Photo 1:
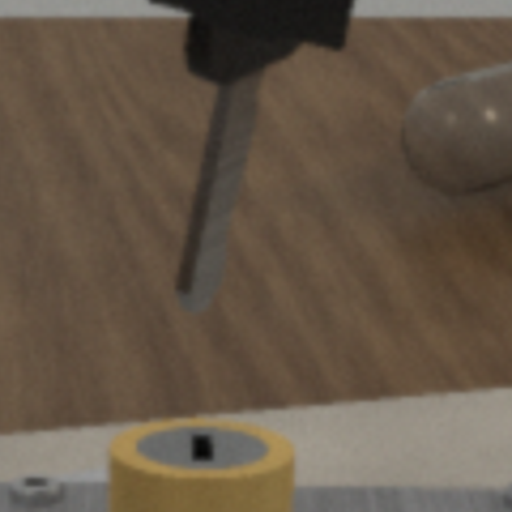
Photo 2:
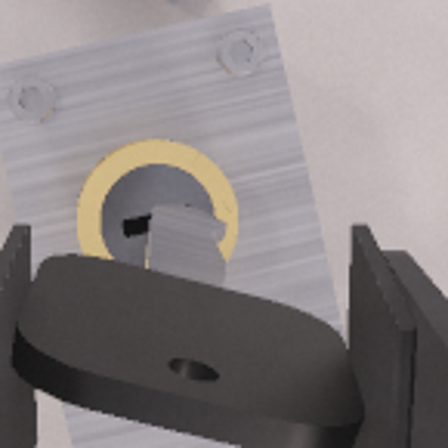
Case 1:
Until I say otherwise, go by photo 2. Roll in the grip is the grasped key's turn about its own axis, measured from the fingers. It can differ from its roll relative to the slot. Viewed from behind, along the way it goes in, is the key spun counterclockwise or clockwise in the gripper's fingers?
clockwise
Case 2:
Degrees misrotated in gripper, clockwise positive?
+15°
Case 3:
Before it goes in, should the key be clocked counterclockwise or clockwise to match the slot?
counterclockwise
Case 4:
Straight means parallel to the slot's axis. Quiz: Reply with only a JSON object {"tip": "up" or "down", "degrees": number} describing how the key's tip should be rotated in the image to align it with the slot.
{"tip": "down", "degrees": 11}
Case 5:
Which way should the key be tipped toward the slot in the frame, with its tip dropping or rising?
dropping
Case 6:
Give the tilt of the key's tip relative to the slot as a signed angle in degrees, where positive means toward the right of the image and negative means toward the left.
+4°
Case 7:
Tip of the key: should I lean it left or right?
Left.
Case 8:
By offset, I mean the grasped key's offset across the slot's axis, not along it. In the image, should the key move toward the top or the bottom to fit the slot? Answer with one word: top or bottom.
bottom
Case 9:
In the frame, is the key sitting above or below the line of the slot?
Above
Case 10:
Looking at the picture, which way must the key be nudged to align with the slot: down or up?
Down
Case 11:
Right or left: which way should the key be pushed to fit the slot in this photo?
It should be pushed to the left.
